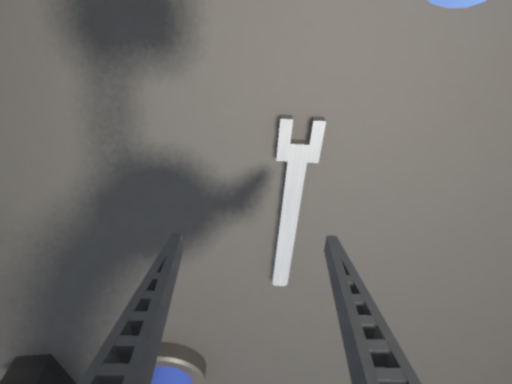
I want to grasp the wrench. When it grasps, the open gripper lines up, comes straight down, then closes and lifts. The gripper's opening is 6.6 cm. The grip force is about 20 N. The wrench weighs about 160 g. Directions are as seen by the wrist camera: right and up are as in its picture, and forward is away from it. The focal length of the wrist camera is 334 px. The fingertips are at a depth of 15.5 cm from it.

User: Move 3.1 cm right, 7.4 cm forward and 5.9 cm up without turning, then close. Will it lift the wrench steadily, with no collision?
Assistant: Yes.

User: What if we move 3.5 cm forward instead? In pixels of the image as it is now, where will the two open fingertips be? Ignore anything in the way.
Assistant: (196, 231) and (312, 233)

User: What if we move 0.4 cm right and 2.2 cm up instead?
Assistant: (191, 192) and (334, 195)
